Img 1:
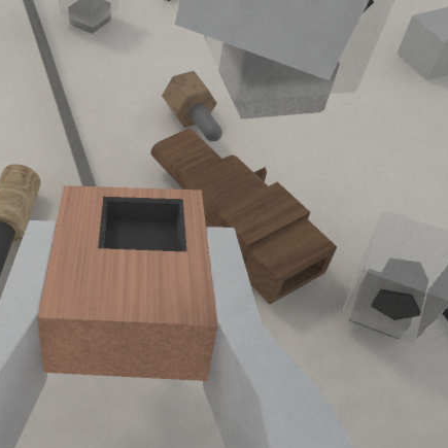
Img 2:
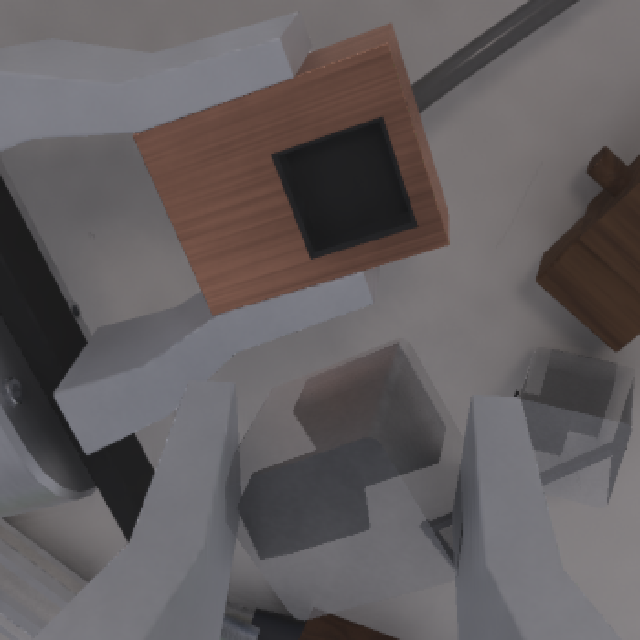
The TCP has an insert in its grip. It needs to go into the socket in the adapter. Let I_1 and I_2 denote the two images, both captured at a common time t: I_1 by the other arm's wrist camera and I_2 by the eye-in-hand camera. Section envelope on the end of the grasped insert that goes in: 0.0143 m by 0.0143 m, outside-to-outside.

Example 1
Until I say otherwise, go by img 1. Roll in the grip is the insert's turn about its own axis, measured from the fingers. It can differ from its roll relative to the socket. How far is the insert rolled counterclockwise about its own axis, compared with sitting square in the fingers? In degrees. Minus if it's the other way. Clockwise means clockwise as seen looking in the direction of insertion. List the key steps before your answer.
Across its leading end, its midline runs from (230, 96) to (306, 89)
Square in the fingers, that would run from (230, 84) to (307, 101)
So it's rolled about 32° counterclockwise
Answer: 32
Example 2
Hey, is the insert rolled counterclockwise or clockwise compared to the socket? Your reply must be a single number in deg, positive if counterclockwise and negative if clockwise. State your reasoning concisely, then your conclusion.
Across its leading end, its midline runs from (230, 96) to (306, 89)
Matched to the socket, that would run from (229, 92) to (307, 93)
So it's rolled about 10° counterclockwise
Answer: 10
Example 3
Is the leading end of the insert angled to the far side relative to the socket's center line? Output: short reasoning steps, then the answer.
If it were straight, the insert would be seen about 65° from end-on
It's seen about 58° from end-on
Its tail end leans 65 - 58 = 7° to the near side, so its leading end points to the far side
Answer: Yes
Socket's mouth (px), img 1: (142, 222)
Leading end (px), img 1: (268, 92)
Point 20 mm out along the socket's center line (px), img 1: (147, 140)
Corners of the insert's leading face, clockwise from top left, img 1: (220, 74), (293, 69), (320, 112), (240, 119)
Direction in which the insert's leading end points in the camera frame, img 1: [0.02, 0.66, 0.75]
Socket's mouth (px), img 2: (345, 191)
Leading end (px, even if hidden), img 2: (377, 400)
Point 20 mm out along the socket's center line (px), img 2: (334, 238)
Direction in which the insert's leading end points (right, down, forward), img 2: [0.24, -0.55, 0.80]
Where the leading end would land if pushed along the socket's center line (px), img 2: (386, 308)
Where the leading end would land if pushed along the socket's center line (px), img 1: (240, 226)
